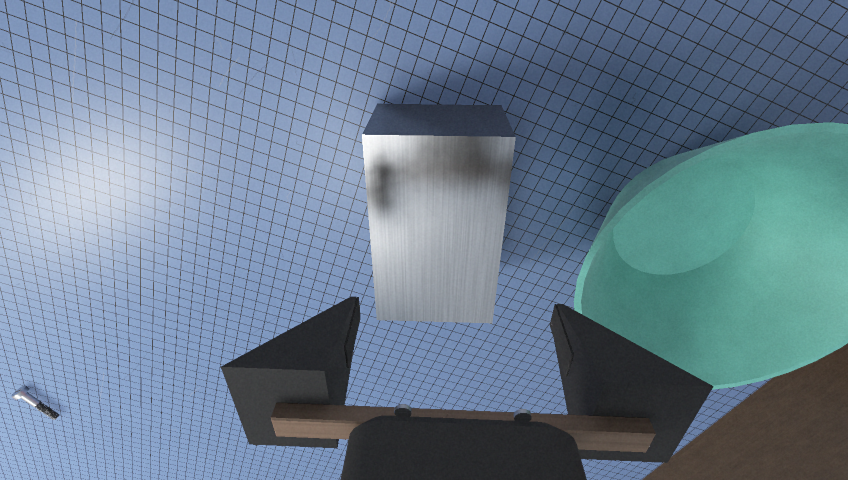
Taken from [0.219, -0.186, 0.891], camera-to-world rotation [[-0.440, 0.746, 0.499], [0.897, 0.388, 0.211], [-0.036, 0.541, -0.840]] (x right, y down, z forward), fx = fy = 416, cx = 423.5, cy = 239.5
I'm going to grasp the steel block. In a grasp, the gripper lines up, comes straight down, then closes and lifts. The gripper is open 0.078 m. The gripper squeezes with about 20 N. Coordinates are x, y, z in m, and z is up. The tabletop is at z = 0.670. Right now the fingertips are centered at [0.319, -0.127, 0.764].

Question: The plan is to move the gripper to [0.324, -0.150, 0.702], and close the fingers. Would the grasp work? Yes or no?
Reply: No

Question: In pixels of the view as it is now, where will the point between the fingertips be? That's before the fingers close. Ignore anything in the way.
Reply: [408, 221]

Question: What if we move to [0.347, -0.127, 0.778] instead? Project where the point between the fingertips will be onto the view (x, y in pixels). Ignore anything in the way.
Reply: [424, 379]

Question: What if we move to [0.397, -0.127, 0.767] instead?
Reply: [380, 420]
